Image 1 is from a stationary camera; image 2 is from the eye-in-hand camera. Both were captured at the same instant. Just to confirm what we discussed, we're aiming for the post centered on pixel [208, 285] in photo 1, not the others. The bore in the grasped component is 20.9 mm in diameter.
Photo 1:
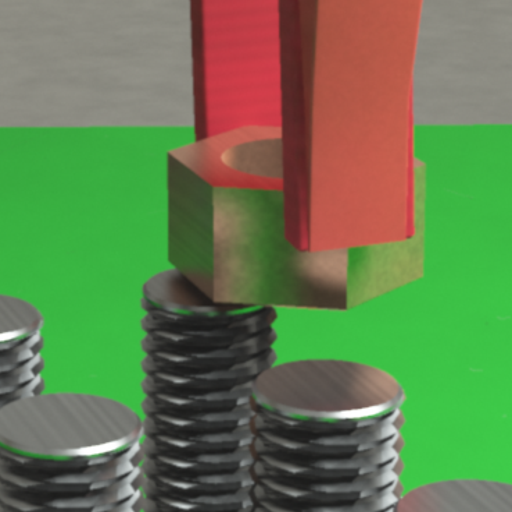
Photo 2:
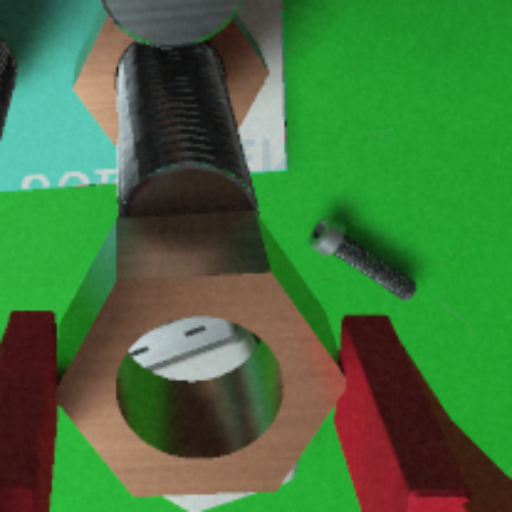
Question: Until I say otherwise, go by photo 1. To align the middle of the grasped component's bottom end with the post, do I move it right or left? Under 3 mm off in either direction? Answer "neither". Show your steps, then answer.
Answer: Leading end at (293, 270), post at (208, 285)
Gap along the axis ≈ 1.0 mm
Pushed straight on, it lands at (293, 277)
Its miss has a component of 85.0 px right
Scale that way ≈ 6.95 px/mm
Offset = 85.0 / 6.95 = 12.2 mm
Answer: Left
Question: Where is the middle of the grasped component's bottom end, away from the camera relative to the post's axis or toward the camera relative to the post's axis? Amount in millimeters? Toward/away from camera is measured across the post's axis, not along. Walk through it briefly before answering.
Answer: Photo 1: leading end at (293, 270), post at (208, 285)
Photo 2: leading end at (190, 317), post at (190, 230)
Let g be the gap along the axis, d the offset away from photo 1's camera, and s the offset to the right in photo 1
s ≈ 12.2 mm
In photo 1 it looks 2.3 mm out along the axis: 0.94 g + 0.33 d - 0.01 s = 2.3
In photo 2 it looks -1.6 mm across the axis (right is positive): 0.9 d - 0.44 s = -1.6
Solving: g = 1.1 mm, d = 4.2 mm
Answer: 4.2 mm away
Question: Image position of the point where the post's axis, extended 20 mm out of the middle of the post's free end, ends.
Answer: (208, 152)
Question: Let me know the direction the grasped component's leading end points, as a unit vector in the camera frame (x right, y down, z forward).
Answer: [0.03, 0.97, 0.24]
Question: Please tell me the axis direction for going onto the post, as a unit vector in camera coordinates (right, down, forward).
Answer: [0.03, 0.97, 0.24]
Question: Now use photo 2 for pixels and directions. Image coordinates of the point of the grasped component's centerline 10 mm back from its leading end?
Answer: (195, 358)
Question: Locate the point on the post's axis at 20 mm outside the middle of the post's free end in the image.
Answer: (200, 307)
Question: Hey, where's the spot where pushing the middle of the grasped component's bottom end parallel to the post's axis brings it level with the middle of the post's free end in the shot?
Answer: (190, 313)
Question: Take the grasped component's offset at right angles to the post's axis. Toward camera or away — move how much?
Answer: 12.9 mm toward the camera.
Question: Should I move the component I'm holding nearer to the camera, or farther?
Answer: I should move it nearer.
